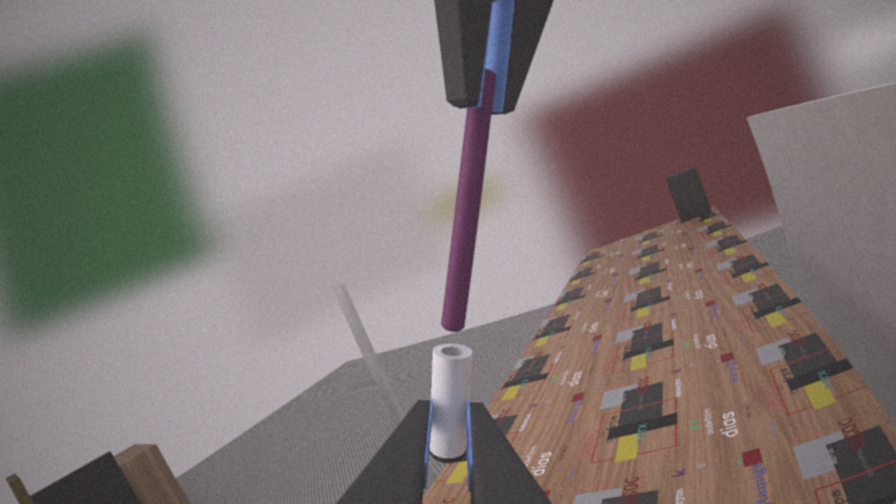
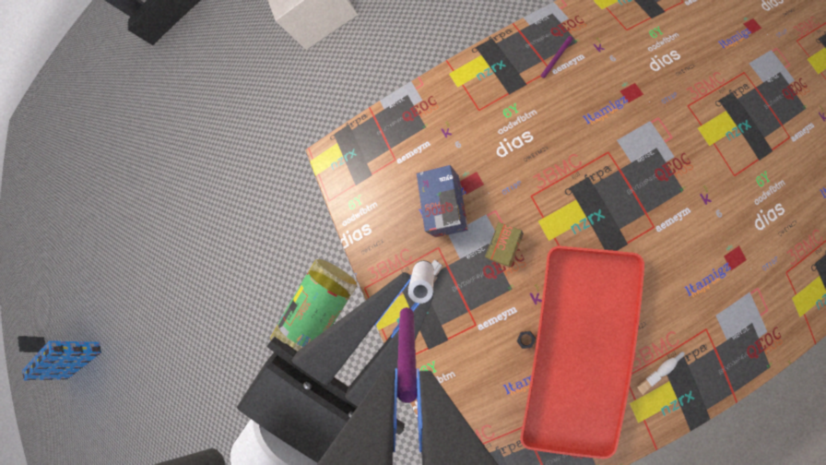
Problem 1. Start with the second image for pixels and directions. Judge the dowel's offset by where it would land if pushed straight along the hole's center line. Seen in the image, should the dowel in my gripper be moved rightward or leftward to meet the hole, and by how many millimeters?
Rightward, 5 mm
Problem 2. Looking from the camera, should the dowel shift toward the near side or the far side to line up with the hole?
Near side
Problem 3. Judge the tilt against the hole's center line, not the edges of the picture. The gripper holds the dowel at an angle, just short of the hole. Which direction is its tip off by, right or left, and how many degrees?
Left, 5 degrees
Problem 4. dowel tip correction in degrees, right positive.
5
